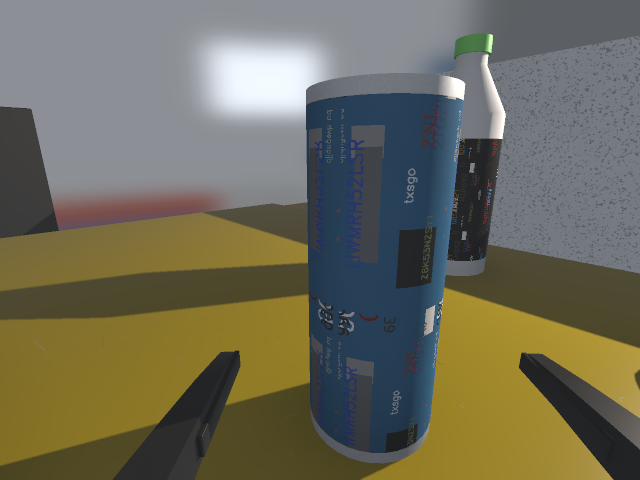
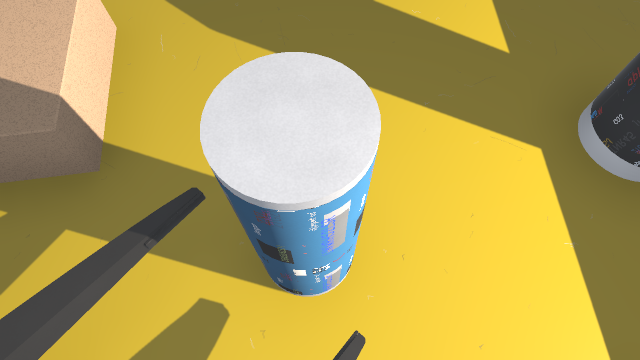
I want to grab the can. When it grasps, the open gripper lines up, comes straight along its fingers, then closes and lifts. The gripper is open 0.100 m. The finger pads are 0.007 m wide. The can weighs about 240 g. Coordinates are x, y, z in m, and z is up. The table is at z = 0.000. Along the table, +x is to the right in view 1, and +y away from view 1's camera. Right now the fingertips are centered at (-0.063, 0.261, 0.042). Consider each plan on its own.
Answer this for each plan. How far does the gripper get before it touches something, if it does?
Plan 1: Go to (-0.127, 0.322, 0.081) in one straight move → About 0.034 m
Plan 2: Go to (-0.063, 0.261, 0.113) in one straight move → All the way
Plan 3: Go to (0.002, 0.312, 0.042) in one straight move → About 0.031 m
